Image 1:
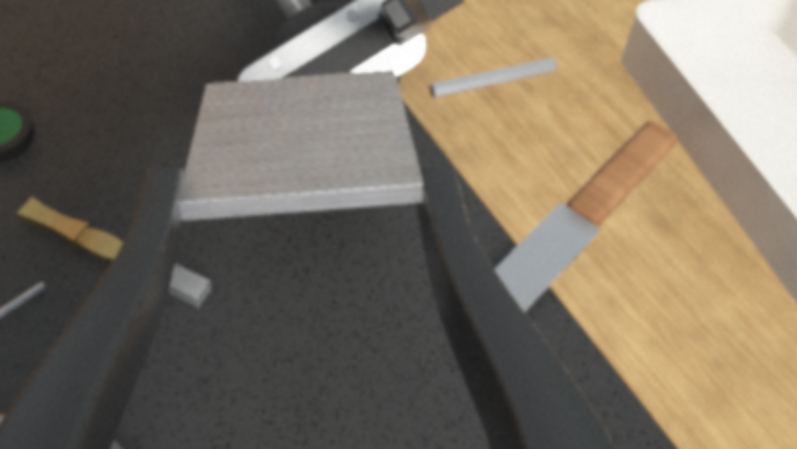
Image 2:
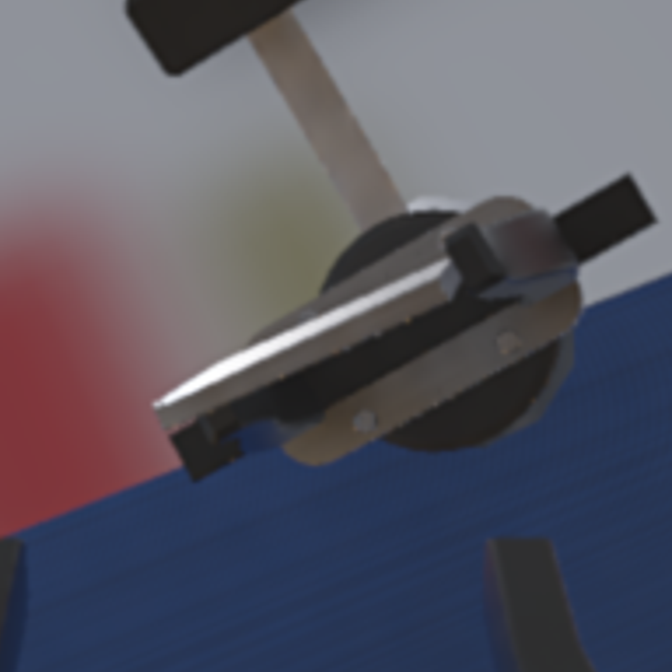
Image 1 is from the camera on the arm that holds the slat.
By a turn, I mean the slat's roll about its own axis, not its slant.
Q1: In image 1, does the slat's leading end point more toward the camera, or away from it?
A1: Away
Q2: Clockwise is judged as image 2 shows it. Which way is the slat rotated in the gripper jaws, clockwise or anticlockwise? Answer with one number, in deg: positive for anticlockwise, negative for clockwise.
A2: -5
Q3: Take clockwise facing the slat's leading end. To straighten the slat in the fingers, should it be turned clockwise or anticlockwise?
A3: Anticlockwise
